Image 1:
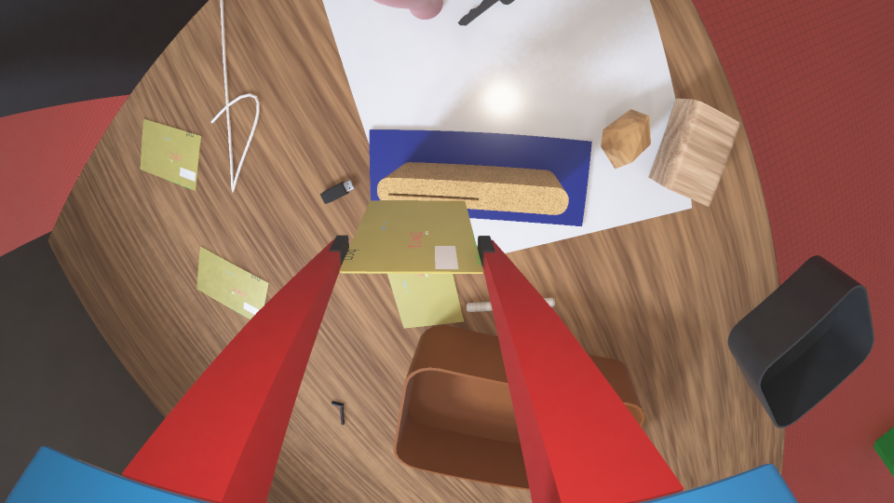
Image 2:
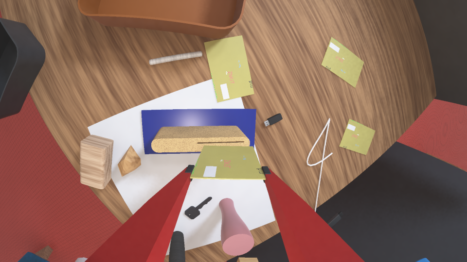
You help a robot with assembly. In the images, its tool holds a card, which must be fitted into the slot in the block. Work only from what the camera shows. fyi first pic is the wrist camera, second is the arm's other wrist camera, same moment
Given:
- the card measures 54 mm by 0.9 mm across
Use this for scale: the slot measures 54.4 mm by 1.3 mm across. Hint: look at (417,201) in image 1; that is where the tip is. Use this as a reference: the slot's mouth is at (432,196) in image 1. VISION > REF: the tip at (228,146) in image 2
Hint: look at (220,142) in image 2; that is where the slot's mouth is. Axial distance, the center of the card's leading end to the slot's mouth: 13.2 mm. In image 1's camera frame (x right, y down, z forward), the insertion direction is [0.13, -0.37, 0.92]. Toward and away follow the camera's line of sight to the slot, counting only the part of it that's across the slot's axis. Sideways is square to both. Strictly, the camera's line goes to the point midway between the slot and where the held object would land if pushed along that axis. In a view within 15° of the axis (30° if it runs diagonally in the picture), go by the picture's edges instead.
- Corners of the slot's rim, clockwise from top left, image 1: (390,193), (476,198), (476,200), (390,195)
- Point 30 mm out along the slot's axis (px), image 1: (423,210)
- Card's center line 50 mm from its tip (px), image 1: (414,235)
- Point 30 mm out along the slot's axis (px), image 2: (224,151)
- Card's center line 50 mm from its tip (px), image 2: (228,161)
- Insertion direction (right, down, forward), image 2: [-0.19, -0.25, 0.95]
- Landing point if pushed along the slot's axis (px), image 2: (226,142)
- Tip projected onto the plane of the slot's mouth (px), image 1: (421,195)
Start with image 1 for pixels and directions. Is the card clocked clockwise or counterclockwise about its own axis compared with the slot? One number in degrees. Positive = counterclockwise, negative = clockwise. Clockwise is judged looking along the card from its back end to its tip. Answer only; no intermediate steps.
0.0
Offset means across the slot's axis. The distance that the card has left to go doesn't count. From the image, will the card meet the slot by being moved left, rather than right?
No
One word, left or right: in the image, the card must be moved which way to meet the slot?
right
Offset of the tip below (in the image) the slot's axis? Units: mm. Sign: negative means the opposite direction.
0
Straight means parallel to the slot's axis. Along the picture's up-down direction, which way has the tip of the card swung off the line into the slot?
Upward
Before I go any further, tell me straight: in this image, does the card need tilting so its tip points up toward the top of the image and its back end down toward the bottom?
No
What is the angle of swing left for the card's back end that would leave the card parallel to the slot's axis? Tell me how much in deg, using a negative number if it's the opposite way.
9.8
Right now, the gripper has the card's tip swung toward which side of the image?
Left
